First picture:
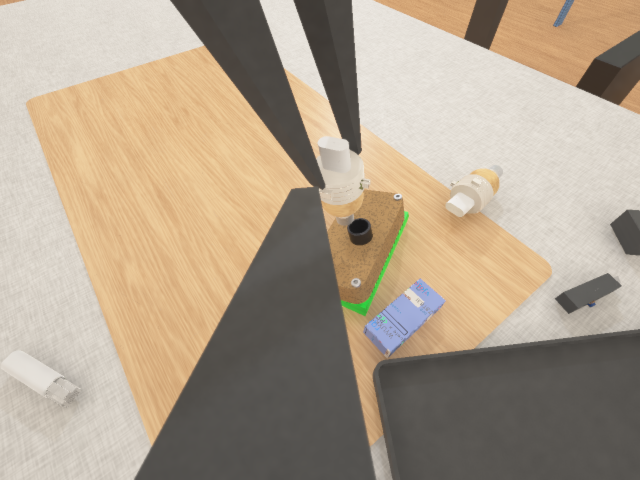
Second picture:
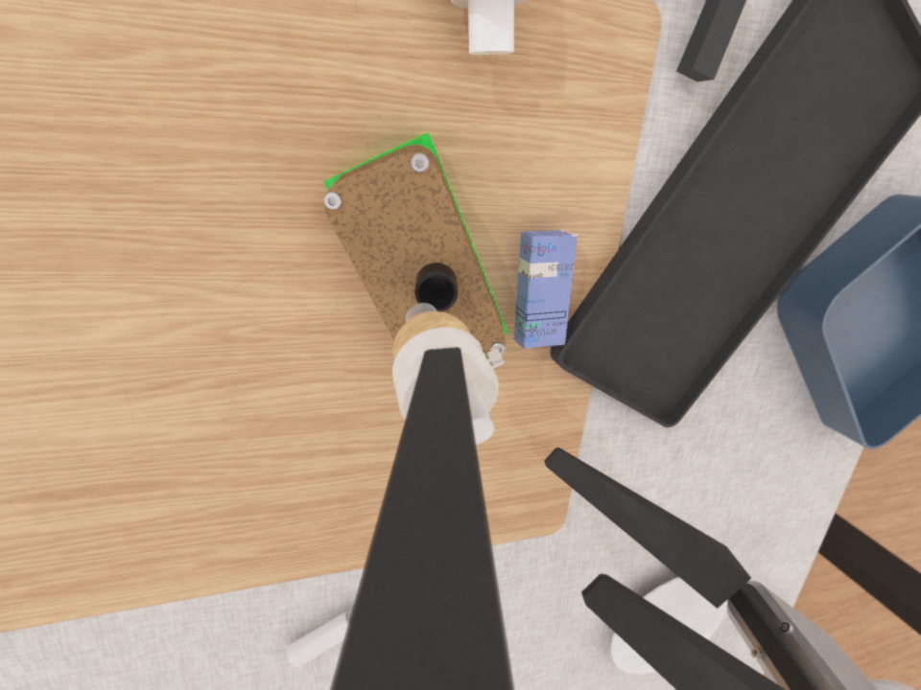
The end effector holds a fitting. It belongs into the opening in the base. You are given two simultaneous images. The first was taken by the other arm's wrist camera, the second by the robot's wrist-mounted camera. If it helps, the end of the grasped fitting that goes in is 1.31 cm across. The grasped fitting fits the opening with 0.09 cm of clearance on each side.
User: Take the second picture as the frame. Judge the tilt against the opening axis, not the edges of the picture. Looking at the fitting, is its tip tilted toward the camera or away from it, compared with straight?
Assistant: toward

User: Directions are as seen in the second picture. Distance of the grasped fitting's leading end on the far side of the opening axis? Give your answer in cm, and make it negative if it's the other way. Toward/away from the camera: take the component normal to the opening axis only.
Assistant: 0.65

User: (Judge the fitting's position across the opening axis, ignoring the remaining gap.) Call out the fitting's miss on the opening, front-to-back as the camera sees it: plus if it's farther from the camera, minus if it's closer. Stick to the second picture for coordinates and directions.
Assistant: +6.5 mm

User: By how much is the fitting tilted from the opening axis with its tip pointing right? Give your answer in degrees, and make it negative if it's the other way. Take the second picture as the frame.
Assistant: -11

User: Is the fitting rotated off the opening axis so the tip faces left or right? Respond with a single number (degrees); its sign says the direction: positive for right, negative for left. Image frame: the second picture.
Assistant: -11

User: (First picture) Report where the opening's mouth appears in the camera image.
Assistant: x=358, y=226

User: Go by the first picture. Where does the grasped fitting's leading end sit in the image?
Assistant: x=345, y=218

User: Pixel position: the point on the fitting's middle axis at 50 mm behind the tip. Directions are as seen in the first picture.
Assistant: x=337, y=171

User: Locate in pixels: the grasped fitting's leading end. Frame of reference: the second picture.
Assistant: x=421, y=316

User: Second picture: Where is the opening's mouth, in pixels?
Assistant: x=436, y=293

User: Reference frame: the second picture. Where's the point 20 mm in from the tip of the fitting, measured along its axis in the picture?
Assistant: x=430, y=342

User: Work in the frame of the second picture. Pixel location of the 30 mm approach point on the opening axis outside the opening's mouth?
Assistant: x=435, y=326

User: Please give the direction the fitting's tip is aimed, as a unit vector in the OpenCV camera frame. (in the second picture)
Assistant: [-0.22, -0.52, 0.82]

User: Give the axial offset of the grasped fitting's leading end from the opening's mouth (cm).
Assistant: 0.96 cm

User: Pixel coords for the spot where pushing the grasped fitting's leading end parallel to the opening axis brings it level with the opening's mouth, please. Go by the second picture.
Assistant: x=422, y=306

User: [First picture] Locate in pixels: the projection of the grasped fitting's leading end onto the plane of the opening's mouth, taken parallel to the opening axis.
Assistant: x=347, y=227

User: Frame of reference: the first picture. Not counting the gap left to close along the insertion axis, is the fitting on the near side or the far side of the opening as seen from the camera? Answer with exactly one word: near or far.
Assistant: far
